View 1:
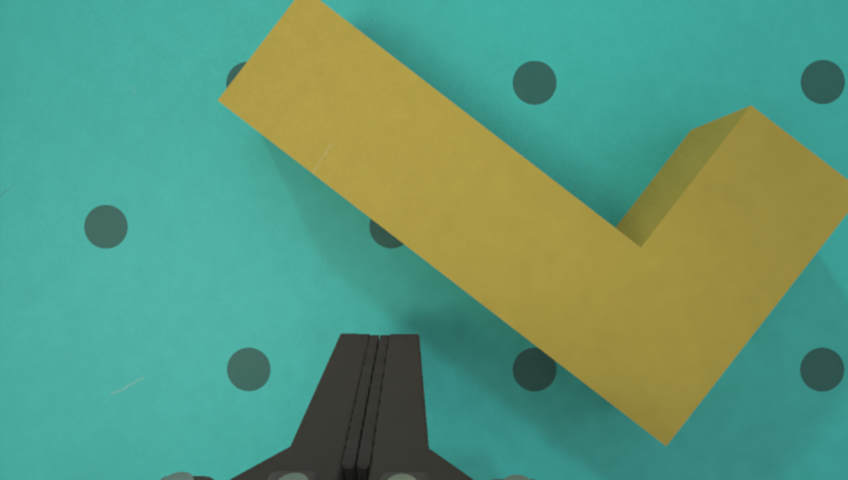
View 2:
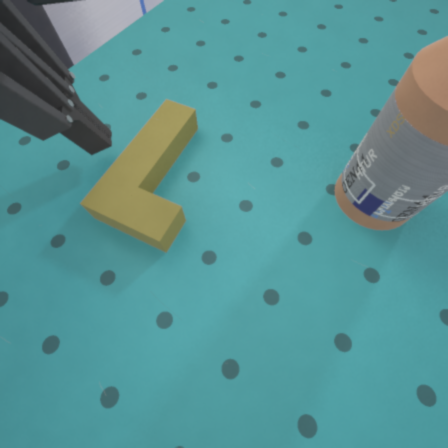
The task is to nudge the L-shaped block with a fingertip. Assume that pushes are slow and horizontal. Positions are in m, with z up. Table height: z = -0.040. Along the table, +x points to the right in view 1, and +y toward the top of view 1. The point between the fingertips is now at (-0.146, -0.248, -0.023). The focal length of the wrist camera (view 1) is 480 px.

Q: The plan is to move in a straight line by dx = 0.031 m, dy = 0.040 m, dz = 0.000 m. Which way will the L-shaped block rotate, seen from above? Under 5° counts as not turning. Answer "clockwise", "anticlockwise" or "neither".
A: clockwise
